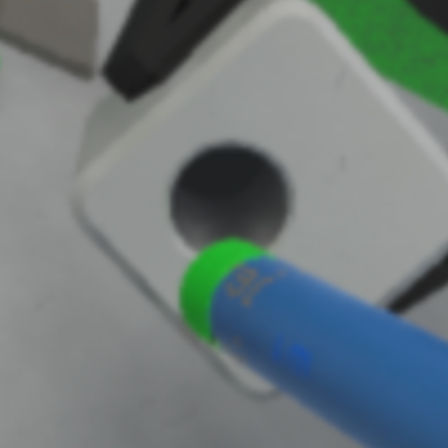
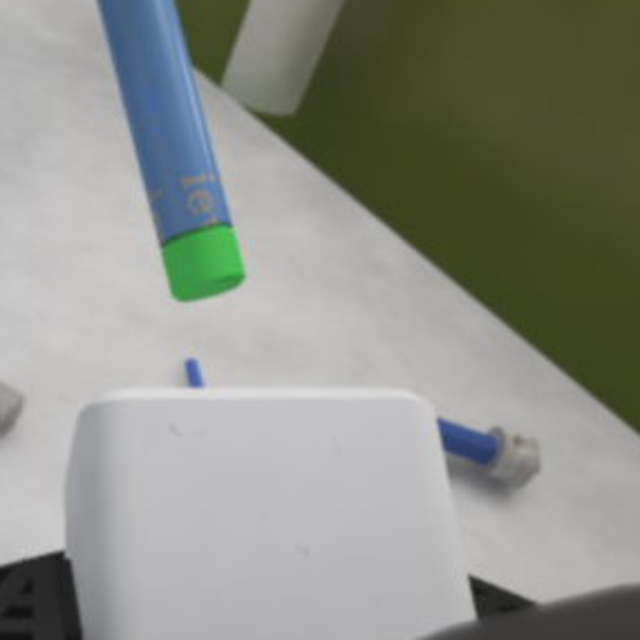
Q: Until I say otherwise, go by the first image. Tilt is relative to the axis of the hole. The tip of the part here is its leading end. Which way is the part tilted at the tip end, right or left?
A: Left

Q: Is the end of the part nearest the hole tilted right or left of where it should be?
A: left

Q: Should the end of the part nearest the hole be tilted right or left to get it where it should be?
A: right

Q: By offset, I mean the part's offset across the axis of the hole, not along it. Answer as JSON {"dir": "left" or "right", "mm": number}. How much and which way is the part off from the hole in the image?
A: {"dir": "left", "mm": 2.3}

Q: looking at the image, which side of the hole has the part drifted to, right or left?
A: left

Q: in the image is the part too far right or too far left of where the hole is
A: too far left

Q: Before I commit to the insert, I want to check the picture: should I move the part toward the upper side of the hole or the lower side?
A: Move it toward the upper side in the picture.
